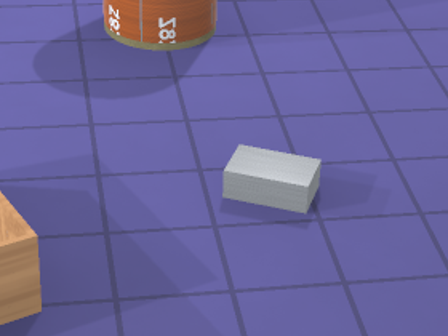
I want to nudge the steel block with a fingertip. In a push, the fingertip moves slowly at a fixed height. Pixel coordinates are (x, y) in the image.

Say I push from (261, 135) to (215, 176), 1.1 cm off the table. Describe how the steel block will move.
It slides, and turns counterclockwise by about 45° (seen from above).
